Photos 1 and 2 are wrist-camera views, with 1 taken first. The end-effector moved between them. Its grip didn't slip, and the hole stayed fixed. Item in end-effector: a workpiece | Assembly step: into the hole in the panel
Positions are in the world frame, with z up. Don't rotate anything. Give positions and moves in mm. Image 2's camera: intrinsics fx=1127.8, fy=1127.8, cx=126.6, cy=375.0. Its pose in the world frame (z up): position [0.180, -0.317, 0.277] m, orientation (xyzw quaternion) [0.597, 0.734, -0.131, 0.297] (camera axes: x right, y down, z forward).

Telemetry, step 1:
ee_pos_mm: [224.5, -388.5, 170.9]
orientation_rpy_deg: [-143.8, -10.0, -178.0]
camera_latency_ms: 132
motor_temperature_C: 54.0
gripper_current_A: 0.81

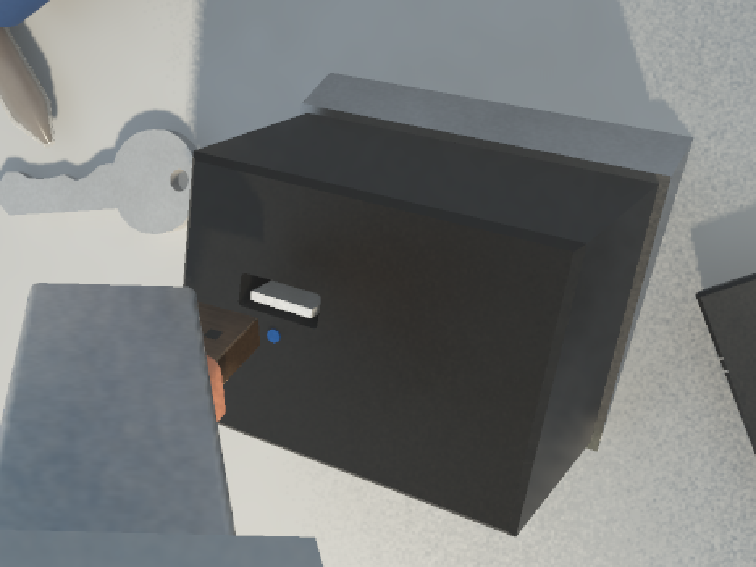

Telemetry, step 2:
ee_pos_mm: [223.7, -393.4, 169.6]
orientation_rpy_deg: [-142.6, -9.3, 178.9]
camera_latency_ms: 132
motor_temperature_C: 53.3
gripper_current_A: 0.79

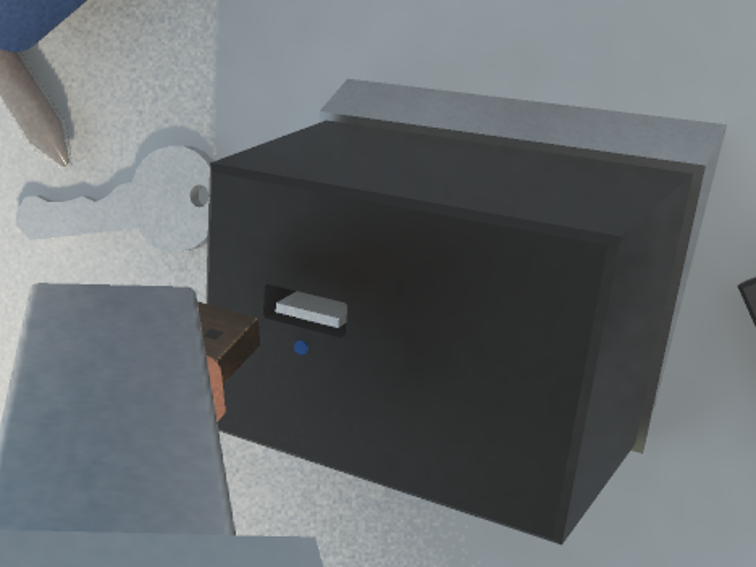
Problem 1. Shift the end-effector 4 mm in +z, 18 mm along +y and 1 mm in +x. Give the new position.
[224.7, -375.4, 173.6]
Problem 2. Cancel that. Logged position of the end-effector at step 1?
[224.5, -388.5, 170.9]
